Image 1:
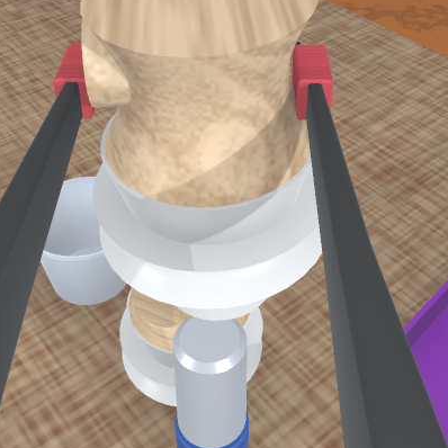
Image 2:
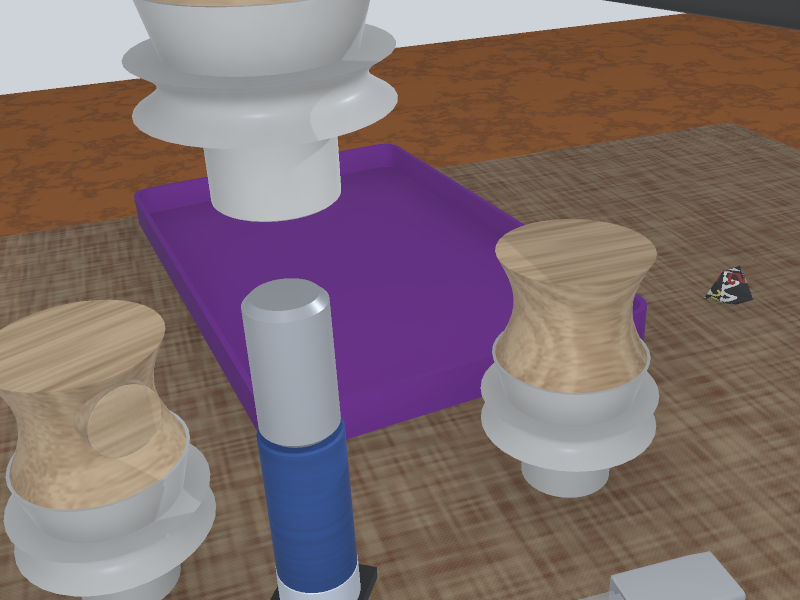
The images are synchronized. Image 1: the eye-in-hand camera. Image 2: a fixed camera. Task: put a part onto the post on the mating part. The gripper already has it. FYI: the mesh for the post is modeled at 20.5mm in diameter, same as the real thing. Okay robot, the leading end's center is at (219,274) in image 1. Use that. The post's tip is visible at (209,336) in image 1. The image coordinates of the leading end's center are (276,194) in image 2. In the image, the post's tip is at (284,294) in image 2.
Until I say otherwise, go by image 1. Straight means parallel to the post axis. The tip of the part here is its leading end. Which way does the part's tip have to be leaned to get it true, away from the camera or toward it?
Toward

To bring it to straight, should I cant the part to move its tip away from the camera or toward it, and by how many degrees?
Tip toward the camera, 2°

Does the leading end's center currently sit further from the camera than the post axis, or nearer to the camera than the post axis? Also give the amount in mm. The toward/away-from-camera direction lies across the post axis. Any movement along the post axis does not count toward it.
further, 0.5 mm

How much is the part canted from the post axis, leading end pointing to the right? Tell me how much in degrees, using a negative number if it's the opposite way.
+2

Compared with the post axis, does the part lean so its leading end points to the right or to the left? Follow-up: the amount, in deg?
right, 2°
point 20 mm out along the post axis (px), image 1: (208,285)
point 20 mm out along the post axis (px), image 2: (274,213)
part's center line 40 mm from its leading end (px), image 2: (256,10)
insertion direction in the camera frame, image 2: [0.05, 0.89, 0.46]
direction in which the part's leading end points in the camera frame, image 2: [0.03, 0.86, 0.50]
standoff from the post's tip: 23.3 mm
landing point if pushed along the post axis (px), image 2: (287,288)
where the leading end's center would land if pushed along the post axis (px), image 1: (220,335)
